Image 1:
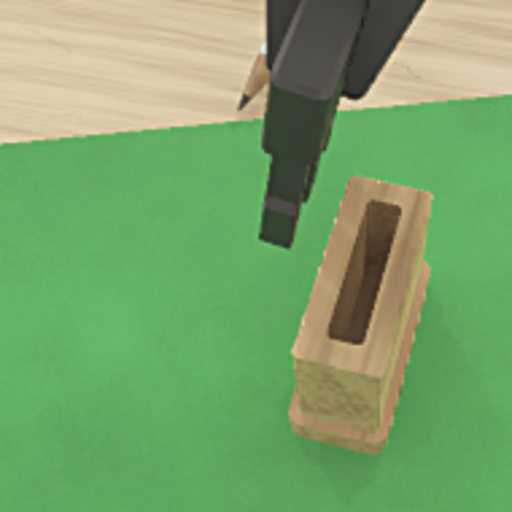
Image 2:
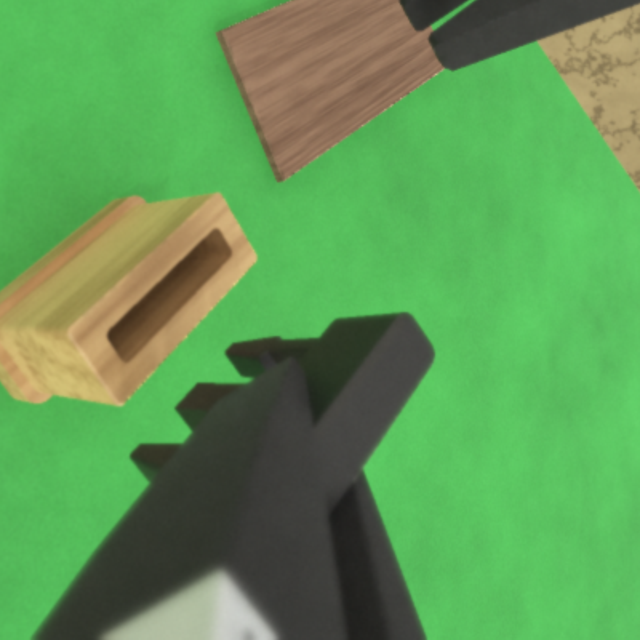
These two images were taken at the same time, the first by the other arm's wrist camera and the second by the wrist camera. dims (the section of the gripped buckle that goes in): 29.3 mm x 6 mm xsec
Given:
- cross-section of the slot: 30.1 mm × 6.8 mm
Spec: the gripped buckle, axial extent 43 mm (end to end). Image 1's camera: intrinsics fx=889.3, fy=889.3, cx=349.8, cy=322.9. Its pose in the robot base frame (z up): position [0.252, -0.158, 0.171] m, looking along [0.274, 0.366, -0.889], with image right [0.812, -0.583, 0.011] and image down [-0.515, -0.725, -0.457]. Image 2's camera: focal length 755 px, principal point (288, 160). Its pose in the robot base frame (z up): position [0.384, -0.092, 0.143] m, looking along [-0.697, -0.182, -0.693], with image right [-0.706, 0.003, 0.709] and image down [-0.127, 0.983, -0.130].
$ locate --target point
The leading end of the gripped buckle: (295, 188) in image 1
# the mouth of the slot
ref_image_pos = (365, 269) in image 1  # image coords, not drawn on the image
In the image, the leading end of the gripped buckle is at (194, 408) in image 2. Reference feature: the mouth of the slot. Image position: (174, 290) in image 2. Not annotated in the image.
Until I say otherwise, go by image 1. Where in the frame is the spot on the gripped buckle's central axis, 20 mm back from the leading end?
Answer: (310, 114)
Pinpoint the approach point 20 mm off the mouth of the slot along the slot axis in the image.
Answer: (369, 205)
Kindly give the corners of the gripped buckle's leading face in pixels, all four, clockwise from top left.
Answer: (299, 131), (329, 141), (290, 250), (257, 239)
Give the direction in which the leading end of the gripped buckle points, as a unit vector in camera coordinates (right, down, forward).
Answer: [-0.17, 0.47, 0.86]
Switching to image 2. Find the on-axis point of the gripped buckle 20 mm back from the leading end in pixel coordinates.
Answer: (262, 413)
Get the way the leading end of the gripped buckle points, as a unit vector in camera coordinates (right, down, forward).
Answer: [-0.60, 0.22, 0.77]
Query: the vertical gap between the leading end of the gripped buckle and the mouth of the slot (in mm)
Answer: 3.9
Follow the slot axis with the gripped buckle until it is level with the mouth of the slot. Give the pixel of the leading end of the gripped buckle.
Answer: (180, 406)
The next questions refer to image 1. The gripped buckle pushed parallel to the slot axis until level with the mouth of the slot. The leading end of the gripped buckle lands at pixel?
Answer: (296, 200)
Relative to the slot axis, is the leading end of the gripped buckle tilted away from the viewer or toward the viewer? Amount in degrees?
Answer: 1° toward
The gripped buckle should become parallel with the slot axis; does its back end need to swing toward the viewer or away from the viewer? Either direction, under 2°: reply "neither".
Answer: neither
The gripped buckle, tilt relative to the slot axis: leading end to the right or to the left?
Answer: left
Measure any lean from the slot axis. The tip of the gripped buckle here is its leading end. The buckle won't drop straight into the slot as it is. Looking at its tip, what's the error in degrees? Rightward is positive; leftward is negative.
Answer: -9°
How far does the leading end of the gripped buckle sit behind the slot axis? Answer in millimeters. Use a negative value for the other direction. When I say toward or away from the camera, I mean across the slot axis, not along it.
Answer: +15.1
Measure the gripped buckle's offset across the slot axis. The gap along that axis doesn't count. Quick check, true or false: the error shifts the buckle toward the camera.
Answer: False
